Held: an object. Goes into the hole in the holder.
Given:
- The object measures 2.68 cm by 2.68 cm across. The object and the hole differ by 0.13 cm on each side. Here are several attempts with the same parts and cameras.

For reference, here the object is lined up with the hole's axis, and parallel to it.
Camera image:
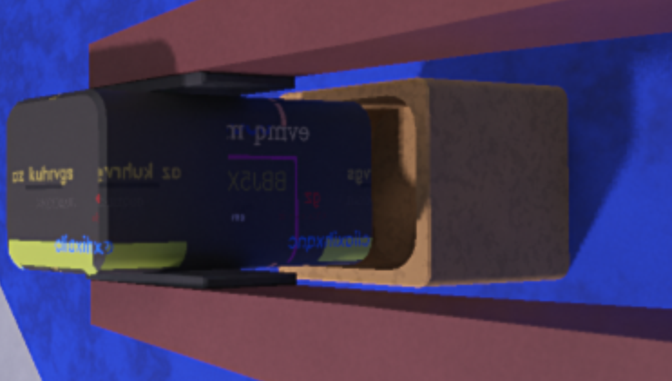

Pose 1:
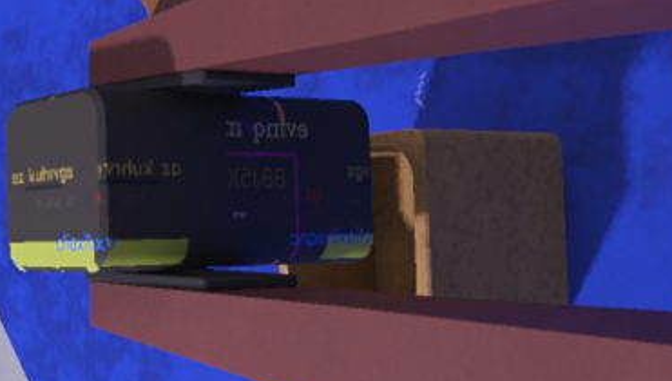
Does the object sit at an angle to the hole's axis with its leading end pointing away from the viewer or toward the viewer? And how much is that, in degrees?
0°
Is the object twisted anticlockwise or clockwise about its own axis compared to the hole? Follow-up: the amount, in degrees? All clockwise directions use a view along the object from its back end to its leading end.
0°
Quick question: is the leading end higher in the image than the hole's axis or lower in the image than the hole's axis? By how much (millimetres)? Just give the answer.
higher, 8.6 mm
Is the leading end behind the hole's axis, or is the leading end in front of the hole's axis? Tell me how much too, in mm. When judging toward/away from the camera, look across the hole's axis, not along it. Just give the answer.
in front, 2.6 mm

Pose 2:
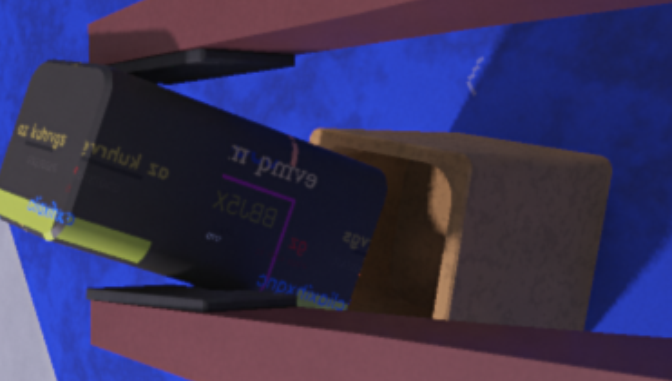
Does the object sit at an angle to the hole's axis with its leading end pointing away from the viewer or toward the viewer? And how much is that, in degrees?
toward, 4°
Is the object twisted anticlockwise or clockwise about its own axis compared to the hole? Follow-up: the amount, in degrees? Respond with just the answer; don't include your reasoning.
anticlockwise, 1°
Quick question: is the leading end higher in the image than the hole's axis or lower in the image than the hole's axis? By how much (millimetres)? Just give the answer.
higher, 0.7 mm
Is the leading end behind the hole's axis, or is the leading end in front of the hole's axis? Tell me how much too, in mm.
behind, 3.1 mm

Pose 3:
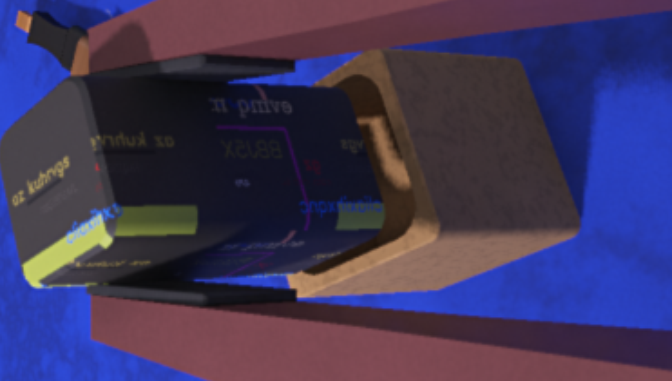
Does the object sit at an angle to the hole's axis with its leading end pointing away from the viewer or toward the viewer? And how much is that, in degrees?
0°
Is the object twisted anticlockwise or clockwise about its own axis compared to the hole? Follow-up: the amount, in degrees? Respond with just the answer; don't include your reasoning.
0°
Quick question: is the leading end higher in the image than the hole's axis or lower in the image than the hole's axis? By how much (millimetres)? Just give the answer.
lower, 1.0 mm
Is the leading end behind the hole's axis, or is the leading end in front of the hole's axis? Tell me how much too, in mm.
0.0 mm
